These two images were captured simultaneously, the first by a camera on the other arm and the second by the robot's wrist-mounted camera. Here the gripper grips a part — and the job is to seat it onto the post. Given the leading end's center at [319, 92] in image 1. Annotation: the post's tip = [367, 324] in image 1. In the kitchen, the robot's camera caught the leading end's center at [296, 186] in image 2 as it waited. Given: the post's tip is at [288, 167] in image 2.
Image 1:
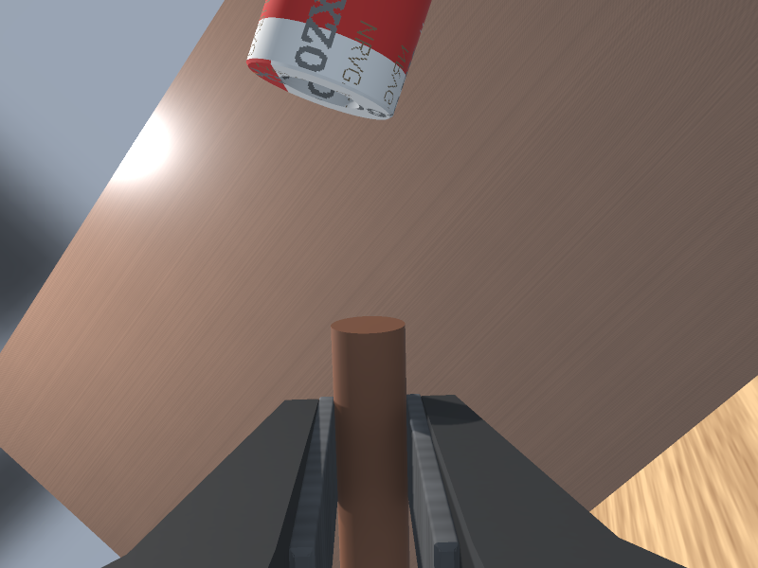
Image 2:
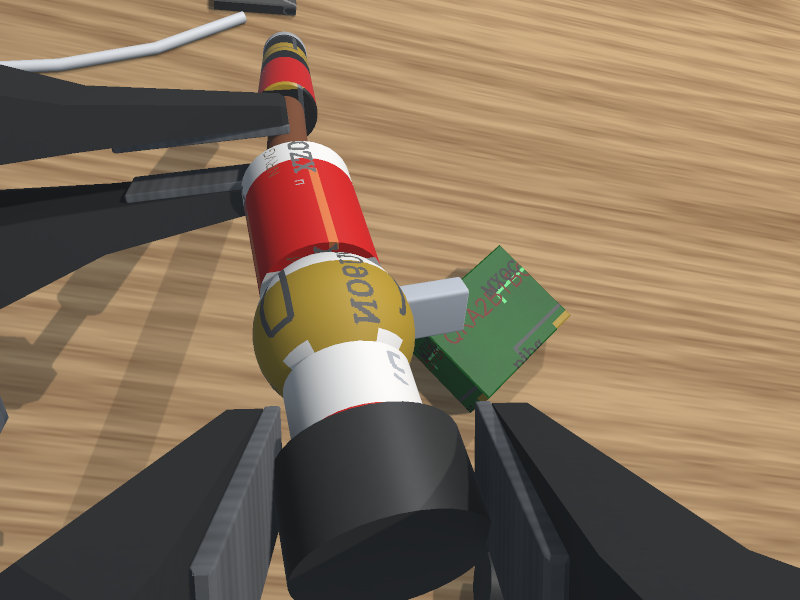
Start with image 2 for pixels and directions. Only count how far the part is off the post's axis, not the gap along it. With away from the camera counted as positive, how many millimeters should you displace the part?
4.8 mm
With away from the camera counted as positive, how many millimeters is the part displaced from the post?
-4.8 mm
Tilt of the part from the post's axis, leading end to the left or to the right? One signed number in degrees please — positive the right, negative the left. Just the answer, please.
-7
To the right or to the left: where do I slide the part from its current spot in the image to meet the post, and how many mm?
To the left, 1.2 mm
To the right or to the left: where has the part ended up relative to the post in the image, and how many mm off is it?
To the right, 1.2 mm
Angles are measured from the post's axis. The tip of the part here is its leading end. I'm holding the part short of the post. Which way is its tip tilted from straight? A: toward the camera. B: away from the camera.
A
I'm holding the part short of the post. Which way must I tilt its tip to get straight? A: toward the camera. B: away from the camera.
B
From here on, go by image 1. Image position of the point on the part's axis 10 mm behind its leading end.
[347, 7]
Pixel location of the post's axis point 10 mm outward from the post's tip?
[365, 239]
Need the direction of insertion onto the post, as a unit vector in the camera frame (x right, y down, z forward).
[0.03, 0.98, 0.18]
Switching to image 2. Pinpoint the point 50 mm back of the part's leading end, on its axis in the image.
[364, 450]
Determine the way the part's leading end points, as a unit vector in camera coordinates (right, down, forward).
[-0.25, -0.71, 0.66]
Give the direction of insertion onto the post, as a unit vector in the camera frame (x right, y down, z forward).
[-0.14, -0.45, 0.88]
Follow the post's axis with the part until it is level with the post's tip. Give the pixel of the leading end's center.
[293, 143]
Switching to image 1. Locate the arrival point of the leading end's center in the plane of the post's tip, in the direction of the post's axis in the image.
[328, 322]
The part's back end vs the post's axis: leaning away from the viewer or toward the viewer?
away
